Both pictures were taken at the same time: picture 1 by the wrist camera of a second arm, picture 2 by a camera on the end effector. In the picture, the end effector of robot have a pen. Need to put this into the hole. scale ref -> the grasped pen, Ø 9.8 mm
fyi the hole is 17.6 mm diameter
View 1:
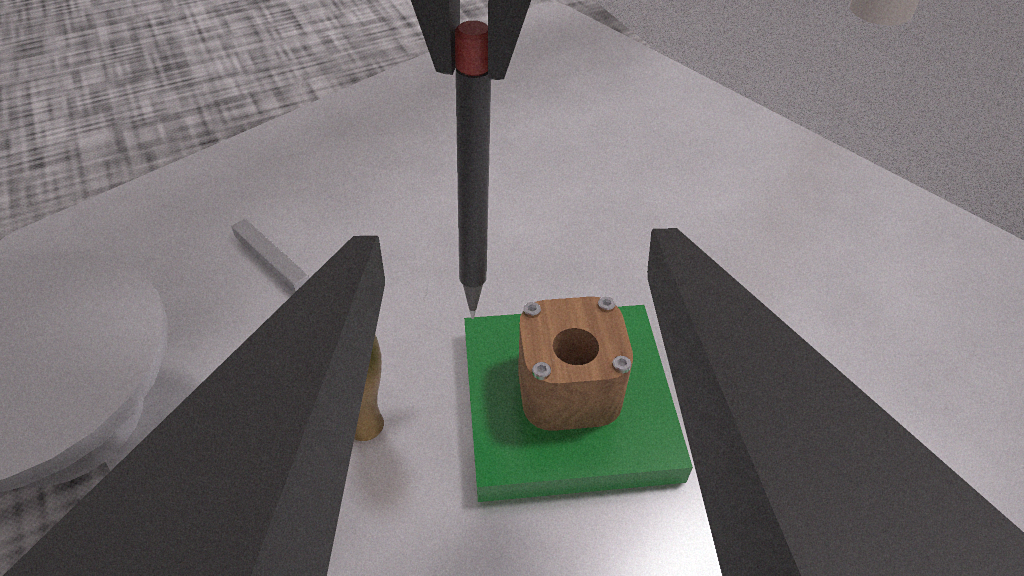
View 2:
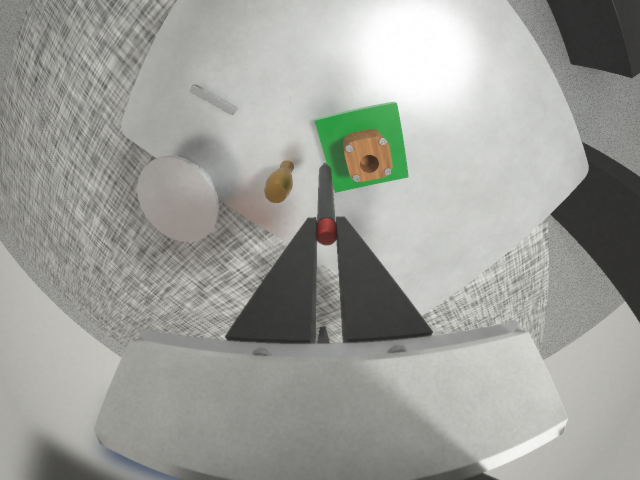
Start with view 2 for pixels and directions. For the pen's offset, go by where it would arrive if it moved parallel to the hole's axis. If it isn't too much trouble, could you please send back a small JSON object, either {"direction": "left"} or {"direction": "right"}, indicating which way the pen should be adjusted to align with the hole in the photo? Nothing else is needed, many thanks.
{"direction": "right"}
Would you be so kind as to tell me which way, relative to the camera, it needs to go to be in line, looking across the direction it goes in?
Away from the camera
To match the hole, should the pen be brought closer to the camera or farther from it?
Farther
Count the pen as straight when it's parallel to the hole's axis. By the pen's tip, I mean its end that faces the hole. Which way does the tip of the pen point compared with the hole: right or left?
Left
